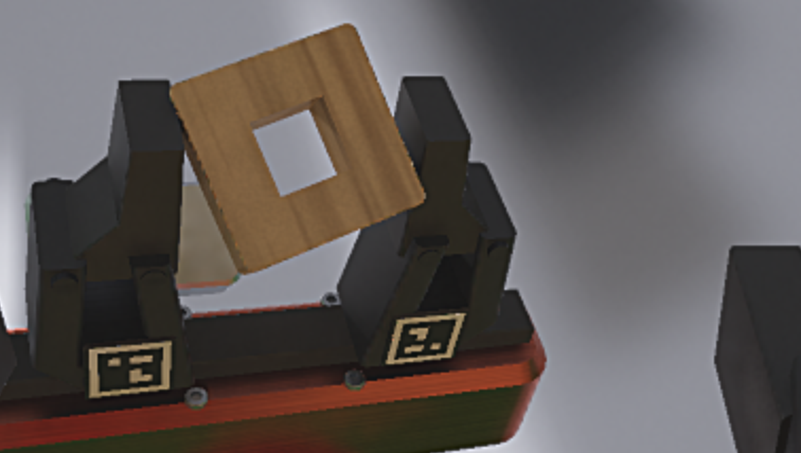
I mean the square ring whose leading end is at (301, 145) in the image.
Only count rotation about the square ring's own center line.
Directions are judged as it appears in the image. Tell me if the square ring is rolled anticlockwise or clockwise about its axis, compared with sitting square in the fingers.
Anticlockwise
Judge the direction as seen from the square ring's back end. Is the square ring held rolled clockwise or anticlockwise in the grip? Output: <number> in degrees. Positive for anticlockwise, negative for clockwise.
-18.4
